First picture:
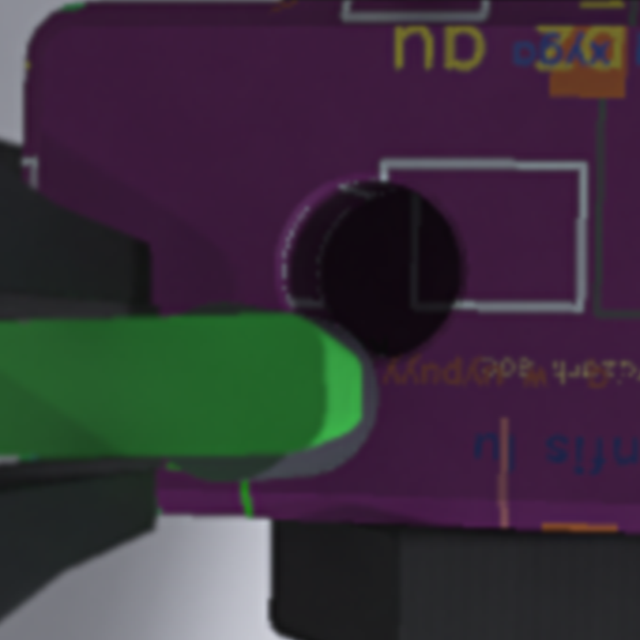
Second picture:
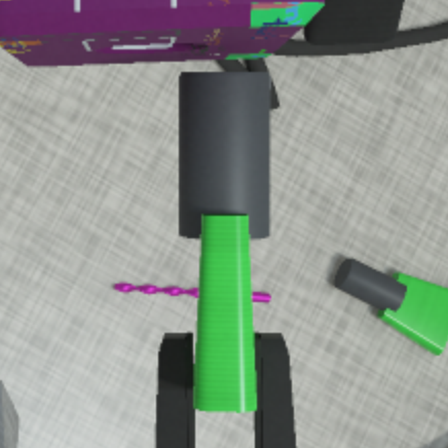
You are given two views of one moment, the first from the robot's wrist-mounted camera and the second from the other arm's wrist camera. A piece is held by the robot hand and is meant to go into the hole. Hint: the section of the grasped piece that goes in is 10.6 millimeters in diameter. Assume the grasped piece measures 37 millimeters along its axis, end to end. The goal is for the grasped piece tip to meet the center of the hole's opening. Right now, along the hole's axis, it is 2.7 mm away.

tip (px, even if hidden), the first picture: (301, 395)
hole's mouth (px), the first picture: (370, 270)
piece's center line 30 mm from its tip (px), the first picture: (170, 389)
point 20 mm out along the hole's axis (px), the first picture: (318, 262)
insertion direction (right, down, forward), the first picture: [0.18, -0.02, 0.98]
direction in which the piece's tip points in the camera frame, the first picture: [0.24, 0.02, 0.97]
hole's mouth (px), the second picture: (151, 48)
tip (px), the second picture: (224, 71)
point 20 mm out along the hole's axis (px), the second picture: (158, 224)
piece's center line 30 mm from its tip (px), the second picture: (224, 327)
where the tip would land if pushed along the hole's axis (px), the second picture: (223, 48)
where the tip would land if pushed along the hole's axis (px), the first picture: (308, 394)
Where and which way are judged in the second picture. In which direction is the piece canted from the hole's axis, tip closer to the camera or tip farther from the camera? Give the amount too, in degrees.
closer, 3 degrees
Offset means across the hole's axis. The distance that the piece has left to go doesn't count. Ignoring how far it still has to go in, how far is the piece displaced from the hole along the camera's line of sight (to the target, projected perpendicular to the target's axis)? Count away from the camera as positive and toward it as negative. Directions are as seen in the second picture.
+4.3 mm
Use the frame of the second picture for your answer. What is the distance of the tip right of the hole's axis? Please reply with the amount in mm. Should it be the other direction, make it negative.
8.3
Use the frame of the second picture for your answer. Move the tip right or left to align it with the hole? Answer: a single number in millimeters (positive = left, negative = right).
8.3
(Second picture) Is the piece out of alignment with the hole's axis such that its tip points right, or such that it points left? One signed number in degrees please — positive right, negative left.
2
